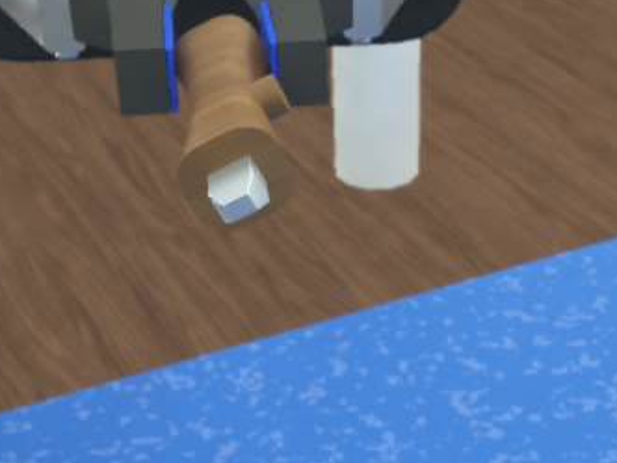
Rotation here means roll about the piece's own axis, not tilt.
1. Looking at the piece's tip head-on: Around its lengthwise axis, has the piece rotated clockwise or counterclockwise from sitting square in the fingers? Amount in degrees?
counterclockwise, 25°
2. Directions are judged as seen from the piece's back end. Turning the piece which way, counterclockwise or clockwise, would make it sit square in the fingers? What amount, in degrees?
counterclockwise, 25°
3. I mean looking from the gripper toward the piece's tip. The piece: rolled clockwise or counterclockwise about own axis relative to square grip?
clockwise
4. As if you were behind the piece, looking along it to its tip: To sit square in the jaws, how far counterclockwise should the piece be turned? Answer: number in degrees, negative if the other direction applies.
25
